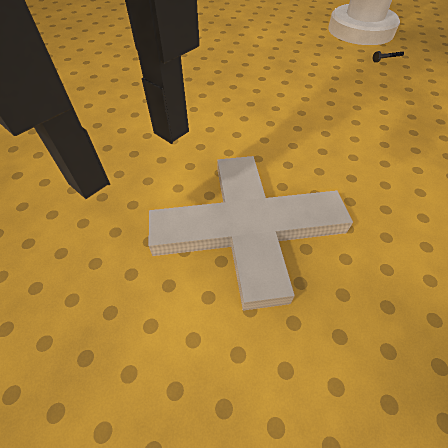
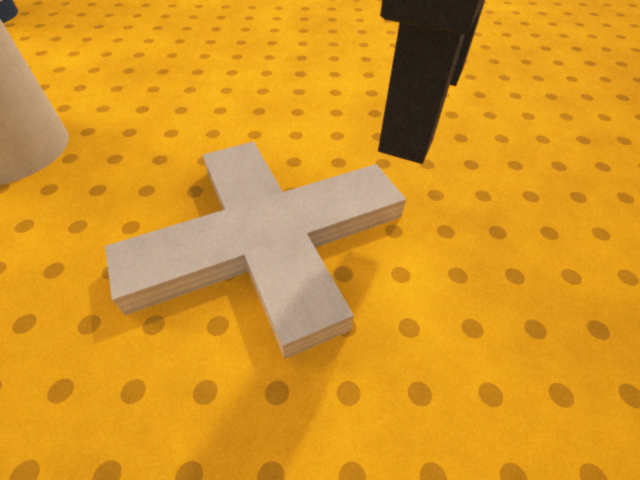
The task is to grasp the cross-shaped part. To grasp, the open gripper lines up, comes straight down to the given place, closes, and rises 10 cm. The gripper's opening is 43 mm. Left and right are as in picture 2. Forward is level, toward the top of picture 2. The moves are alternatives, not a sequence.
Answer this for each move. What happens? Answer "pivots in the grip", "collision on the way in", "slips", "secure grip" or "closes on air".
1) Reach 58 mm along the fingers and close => slips
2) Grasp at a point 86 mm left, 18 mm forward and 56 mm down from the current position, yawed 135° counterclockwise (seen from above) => secure grip
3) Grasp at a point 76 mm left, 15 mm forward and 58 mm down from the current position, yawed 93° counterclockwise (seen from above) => collision on the way in
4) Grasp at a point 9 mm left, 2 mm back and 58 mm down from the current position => slips
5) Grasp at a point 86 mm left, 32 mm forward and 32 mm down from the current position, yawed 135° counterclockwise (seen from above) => closes on air
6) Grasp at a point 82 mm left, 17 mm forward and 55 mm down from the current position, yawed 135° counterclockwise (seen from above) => secure grip
